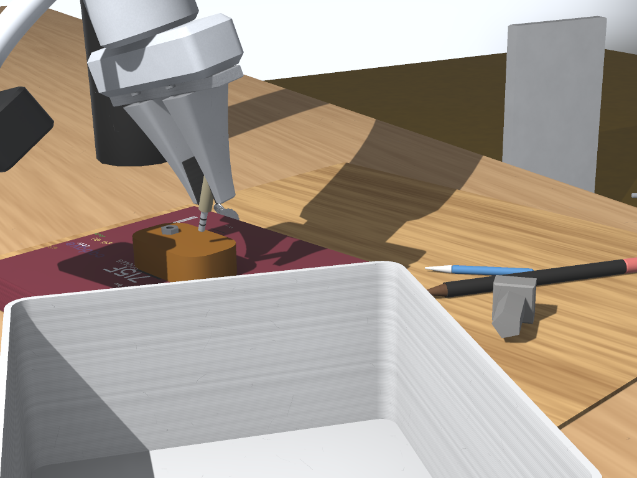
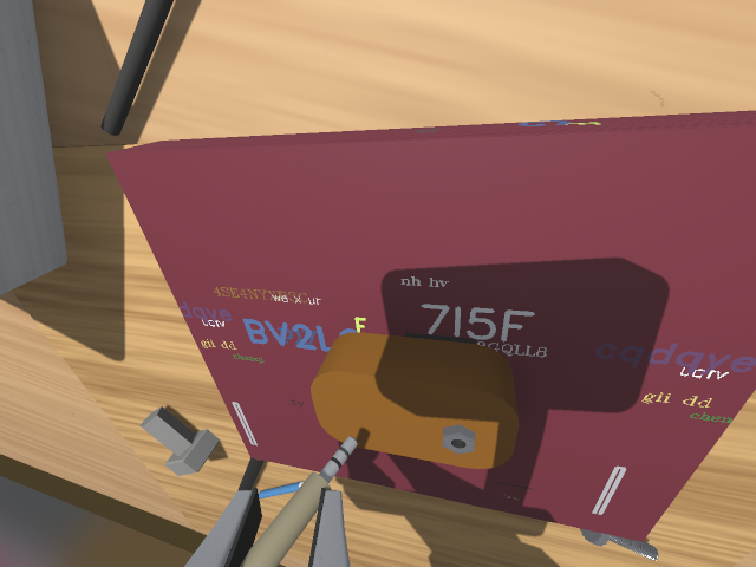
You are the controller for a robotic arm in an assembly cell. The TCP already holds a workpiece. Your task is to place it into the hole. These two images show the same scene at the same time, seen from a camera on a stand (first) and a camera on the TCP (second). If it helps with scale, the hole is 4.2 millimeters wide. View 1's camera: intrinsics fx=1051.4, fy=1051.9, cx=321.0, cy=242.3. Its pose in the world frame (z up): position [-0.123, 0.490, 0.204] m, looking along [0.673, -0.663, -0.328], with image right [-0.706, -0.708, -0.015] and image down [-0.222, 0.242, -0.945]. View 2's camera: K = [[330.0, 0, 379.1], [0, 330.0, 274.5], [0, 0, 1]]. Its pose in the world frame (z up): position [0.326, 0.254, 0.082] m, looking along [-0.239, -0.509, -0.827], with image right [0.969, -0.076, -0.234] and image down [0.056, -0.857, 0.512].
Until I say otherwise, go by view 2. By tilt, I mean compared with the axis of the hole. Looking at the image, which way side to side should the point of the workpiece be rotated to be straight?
Left
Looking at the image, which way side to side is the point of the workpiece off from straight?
Right
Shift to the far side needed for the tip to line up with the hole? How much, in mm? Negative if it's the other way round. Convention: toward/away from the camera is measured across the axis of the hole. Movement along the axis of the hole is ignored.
-3.0
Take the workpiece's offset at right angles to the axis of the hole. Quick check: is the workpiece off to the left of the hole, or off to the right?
It's off to the left.
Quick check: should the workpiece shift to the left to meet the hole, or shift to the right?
It should shift to the right.
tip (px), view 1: (201, 230)
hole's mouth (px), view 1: (169, 227)
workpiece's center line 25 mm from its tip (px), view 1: (208, 191)
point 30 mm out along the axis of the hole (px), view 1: (166, 175)
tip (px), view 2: (353, 439)
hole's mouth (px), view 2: (458, 443)
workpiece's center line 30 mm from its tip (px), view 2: (273, 544)
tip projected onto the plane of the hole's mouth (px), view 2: (358, 423)
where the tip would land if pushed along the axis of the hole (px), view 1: (201, 240)
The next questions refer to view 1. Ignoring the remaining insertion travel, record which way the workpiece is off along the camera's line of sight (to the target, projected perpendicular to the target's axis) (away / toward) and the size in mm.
Toward, 24.5 mm
